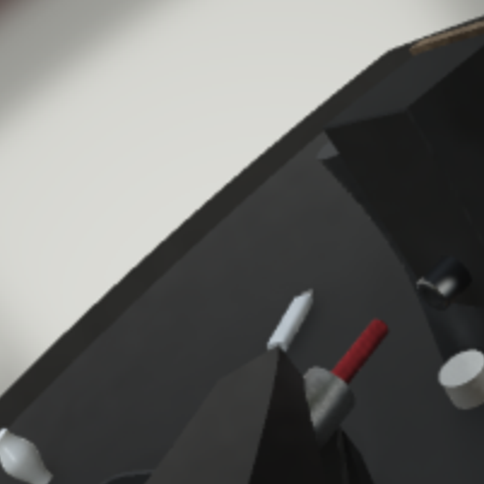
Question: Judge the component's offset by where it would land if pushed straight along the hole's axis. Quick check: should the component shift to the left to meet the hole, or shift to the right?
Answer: It should shift to the right.

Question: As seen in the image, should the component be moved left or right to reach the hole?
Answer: Right

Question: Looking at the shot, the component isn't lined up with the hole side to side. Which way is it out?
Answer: Left

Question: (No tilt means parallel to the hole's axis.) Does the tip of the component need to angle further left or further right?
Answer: Further right

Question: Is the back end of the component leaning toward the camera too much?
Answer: Yes

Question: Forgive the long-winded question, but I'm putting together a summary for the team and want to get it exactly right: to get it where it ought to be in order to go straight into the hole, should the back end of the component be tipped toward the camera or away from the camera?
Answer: Away

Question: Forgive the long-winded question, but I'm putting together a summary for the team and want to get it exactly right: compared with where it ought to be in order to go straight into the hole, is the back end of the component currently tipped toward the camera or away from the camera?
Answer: Toward
